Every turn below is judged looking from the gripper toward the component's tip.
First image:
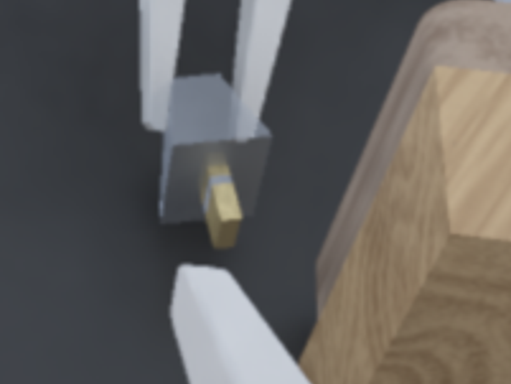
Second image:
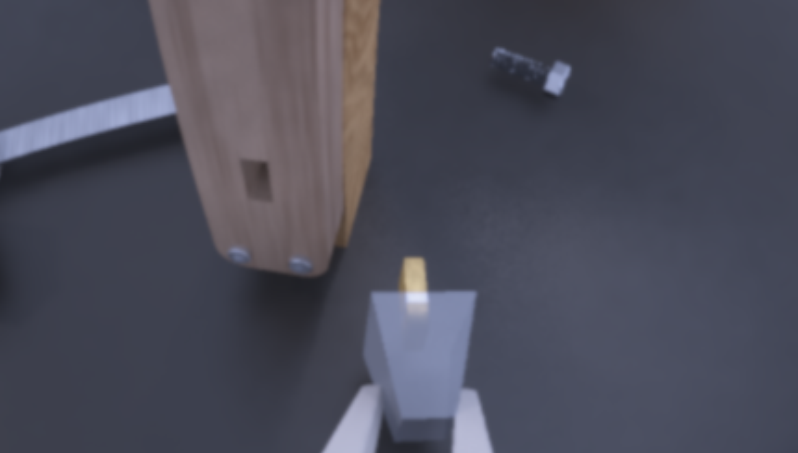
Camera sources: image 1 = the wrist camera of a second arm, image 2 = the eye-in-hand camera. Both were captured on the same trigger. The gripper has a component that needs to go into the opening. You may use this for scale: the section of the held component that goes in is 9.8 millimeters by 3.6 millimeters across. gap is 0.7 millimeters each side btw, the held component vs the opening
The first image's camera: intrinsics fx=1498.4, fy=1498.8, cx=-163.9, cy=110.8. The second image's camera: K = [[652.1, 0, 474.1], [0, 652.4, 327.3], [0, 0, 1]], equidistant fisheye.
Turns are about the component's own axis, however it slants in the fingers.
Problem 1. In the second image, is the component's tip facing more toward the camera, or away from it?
away
